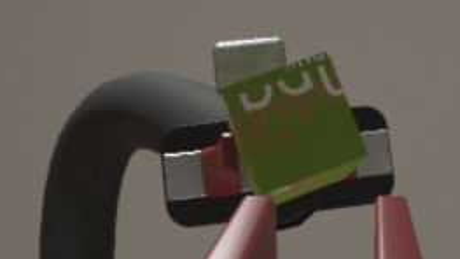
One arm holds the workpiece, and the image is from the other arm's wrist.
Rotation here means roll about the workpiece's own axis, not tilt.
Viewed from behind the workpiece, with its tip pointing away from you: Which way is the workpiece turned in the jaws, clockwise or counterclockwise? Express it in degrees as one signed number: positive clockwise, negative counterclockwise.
14
